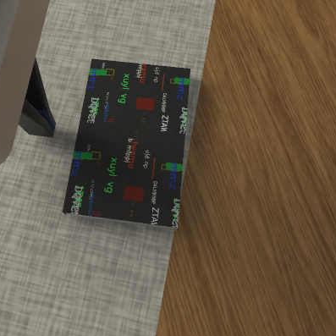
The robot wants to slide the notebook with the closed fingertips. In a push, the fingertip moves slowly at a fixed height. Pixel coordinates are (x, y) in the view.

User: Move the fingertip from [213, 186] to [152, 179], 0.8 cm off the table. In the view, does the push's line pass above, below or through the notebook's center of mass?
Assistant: Below it

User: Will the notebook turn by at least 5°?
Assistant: Yes.
